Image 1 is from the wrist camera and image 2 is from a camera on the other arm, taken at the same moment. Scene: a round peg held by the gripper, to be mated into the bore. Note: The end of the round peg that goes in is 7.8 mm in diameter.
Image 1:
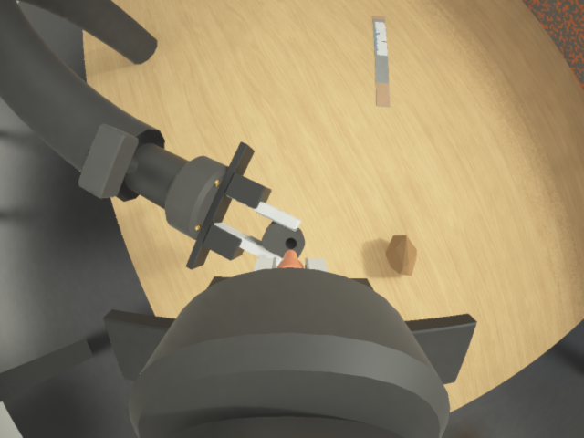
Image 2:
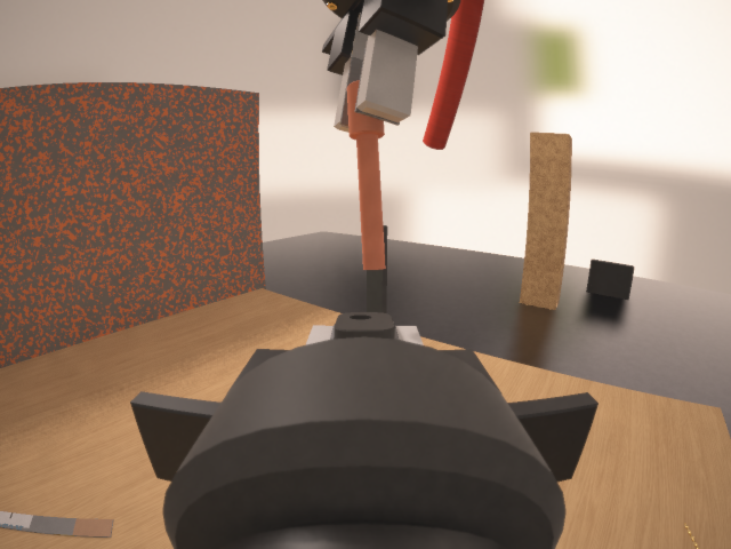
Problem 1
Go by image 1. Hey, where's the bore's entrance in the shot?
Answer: [290, 243]

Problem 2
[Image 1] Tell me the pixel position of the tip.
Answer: [290, 256]

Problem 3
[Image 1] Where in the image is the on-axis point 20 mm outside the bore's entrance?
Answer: [290, 248]

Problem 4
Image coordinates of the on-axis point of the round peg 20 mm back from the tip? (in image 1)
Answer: [290, 261]

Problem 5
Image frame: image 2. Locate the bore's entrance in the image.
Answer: [360, 317]

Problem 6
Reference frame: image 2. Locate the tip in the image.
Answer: [374, 268]

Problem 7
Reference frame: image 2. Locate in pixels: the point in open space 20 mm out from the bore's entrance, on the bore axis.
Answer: [360, 259]

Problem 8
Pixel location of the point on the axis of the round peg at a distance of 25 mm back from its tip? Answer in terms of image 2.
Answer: [370, 197]

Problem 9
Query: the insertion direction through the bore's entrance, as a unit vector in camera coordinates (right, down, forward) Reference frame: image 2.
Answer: [0.00, 1.00, 0.08]

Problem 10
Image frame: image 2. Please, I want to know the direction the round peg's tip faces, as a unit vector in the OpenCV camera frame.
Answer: [0.05, 0.99, 0.10]

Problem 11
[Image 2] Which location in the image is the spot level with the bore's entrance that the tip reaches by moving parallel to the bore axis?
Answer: [374, 316]

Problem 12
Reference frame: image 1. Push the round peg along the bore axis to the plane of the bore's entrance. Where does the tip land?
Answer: [290, 251]

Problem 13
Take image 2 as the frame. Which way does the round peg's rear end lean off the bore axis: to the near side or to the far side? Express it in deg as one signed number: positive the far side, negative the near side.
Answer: -1

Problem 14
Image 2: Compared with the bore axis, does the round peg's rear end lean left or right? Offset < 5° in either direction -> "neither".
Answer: neither

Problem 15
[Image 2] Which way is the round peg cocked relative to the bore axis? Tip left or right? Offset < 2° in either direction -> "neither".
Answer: Right

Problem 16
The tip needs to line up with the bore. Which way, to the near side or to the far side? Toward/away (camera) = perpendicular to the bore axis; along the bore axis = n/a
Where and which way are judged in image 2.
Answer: Near side

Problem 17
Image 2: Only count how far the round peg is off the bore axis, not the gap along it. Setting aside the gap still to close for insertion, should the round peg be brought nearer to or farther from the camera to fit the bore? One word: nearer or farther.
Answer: nearer

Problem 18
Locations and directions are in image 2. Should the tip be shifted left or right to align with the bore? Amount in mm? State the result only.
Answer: 4.8 mm left

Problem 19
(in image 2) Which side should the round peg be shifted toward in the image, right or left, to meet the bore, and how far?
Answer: Left, 4.8 mm
